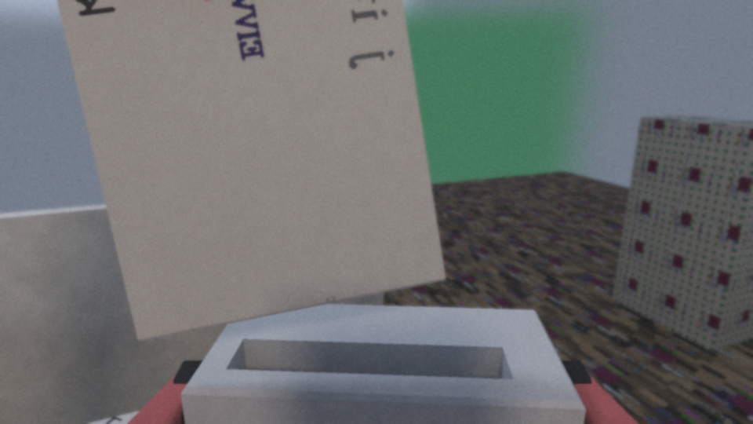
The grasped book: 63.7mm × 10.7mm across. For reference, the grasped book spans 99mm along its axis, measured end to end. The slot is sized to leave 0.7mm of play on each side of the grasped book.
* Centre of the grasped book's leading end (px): (299, 303)
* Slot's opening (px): (369, 357)
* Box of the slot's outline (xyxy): [225, 338, 513, 379]
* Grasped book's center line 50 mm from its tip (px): (253, 70)
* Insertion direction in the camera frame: [0.00, 0.95, 0.30]

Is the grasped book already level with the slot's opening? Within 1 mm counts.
No
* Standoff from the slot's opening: 17.0 mm
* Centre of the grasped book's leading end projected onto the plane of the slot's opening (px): (302, 369)
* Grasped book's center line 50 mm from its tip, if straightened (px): (285, 63)

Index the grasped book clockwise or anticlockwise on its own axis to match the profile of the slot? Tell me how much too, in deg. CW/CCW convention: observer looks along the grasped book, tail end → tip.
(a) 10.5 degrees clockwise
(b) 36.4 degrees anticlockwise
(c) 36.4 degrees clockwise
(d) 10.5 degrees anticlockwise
a

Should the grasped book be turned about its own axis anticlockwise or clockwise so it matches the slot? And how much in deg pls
Clockwise, 10.5 degrees

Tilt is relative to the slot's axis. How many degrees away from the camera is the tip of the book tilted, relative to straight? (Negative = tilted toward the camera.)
-11.9°

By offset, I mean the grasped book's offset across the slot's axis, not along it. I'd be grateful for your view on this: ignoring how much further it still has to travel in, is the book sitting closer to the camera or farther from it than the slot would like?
closer

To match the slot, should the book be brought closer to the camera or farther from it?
Farther

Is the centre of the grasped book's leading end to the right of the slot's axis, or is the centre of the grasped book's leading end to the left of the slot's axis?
Left

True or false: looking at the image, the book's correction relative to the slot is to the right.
True

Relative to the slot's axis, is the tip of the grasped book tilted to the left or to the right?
Right

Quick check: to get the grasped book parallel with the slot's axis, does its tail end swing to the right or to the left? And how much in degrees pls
Right, 8.5 degrees
